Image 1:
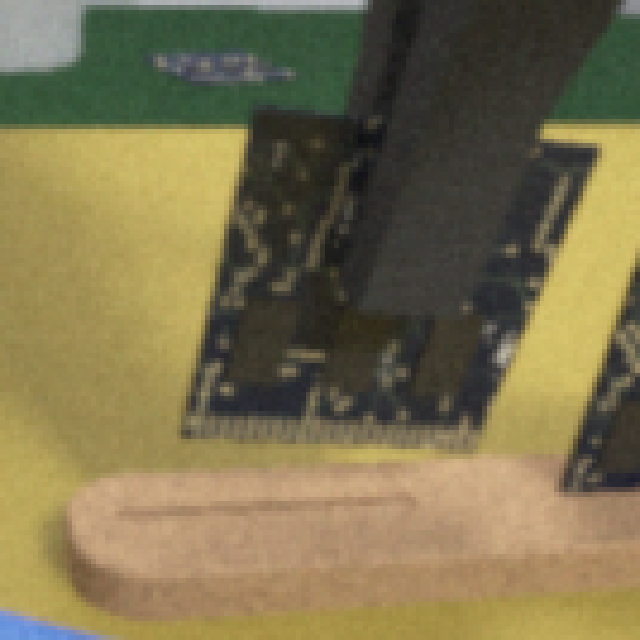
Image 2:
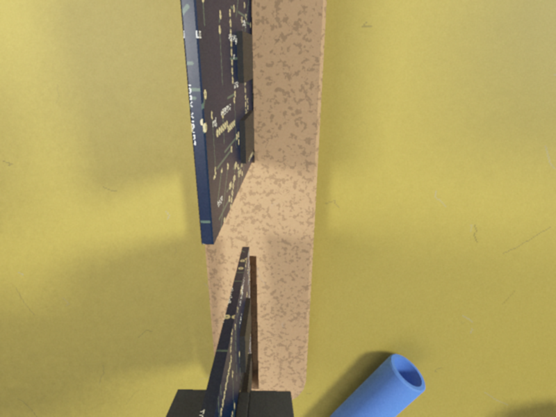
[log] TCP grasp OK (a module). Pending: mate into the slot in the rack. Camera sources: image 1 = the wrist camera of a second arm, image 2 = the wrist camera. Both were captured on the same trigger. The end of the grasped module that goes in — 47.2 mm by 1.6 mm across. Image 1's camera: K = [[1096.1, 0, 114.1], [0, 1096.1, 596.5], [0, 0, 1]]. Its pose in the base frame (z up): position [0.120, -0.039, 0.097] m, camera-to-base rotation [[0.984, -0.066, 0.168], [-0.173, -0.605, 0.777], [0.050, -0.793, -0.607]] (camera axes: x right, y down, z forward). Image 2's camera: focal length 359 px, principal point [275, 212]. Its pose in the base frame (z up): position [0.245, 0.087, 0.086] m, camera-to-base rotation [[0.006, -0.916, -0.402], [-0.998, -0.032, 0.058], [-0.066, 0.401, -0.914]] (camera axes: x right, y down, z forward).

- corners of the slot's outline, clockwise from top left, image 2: [246, 255], [256, 256], [258, 389], [250, 388]
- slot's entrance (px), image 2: [253, 328]
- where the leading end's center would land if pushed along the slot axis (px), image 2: [253, 305]
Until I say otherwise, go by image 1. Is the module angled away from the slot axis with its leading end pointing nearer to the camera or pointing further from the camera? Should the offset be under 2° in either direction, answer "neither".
neither
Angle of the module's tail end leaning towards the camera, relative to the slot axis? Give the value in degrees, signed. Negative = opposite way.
0.6
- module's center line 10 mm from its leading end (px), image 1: [350, 384]
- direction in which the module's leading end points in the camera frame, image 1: [-0.16, 0.76, 0.63]
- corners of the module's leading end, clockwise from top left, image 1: [182, 433], [466, 446], [471, 452], [184, 439]
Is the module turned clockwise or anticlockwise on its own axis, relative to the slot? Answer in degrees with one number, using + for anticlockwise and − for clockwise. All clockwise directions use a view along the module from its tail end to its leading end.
0.1
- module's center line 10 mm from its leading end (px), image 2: [243, 361]
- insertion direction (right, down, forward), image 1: [-0.05, 0.79, 0.61]
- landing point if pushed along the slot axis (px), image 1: [318, 504]
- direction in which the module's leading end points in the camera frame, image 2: [0.01, -0.31, 0.95]
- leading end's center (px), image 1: [330, 443]
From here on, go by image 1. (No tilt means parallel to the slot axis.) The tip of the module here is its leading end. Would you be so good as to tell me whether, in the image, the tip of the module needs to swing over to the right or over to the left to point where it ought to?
It needs to swing 6.4° over to the right.
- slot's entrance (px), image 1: [268, 506]
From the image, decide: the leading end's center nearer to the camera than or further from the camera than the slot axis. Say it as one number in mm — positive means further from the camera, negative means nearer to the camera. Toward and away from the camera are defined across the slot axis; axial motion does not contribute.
3.1
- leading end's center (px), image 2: [247, 333]
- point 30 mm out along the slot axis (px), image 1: [298, 324]
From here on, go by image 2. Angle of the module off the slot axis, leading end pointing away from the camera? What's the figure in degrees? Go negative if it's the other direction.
6.1
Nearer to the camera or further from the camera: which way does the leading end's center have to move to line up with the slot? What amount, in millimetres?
8.1 mm further
